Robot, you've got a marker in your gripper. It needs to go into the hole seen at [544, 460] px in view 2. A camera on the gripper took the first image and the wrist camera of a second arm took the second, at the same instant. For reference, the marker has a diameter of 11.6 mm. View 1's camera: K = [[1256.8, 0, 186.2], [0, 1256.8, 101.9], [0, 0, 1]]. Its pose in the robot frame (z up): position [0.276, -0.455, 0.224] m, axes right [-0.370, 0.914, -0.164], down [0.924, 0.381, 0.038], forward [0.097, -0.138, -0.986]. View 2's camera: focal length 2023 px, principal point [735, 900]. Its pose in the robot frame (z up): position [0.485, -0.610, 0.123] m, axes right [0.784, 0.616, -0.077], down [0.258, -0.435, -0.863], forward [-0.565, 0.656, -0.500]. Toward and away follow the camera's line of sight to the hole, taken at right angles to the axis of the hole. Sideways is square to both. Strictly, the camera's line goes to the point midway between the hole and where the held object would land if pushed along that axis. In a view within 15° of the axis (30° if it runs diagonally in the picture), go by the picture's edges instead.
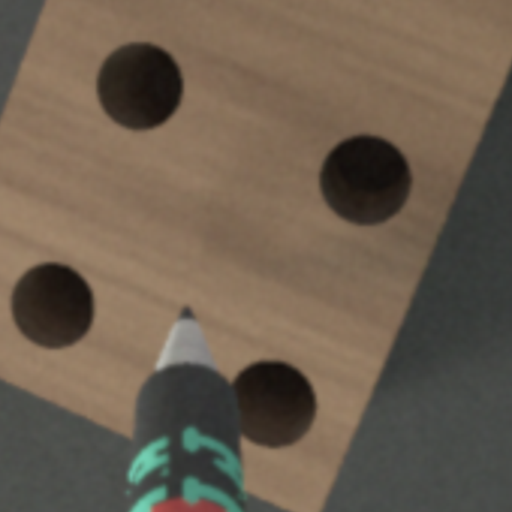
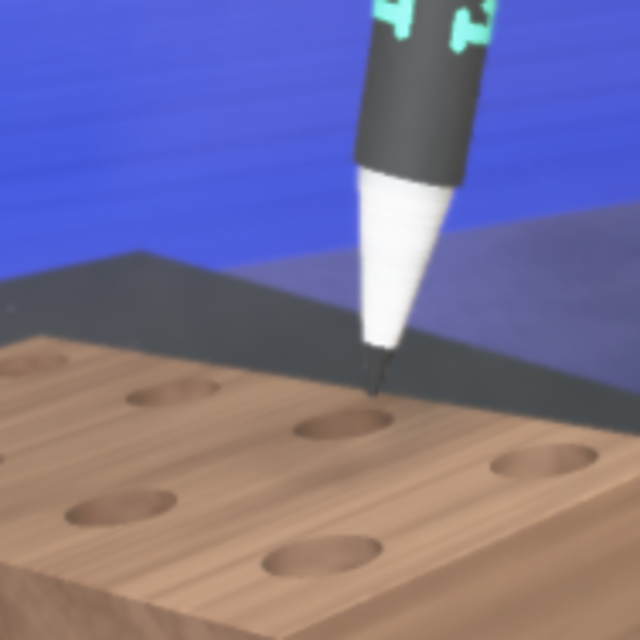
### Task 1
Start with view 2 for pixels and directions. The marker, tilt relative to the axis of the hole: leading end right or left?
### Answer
left
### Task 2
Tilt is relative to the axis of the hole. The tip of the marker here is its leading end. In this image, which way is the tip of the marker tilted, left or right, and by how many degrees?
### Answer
Left, 18 degrees
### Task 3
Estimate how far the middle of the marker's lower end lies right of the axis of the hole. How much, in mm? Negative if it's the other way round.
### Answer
-17.7
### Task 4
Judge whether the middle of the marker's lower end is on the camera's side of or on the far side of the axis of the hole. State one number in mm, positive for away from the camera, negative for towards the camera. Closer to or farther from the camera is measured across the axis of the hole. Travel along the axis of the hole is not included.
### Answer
-2.8
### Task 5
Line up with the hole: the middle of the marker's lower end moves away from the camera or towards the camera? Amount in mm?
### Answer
away, 2.8 mm
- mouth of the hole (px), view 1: [271, 403]
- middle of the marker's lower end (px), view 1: [186, 309]
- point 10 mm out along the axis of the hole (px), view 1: [264, 425]
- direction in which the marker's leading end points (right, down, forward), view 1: [0.00, -0.31, 0.95]
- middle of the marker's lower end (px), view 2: [371, 395]
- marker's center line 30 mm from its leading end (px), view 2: [418, 107]
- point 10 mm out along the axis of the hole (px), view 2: [532, 372]
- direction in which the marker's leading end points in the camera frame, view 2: [-0.24, 0.88, 0.42]
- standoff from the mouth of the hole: 10.4 mm
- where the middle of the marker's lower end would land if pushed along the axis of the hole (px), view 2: [387, 487]
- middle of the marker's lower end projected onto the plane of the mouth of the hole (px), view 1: [199, 294]
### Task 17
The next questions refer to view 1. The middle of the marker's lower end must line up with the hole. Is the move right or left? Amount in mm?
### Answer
right, 15.8 mm
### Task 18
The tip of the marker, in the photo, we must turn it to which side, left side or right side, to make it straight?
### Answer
right
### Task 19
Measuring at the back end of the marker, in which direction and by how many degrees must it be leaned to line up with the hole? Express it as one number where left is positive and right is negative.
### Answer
+16°
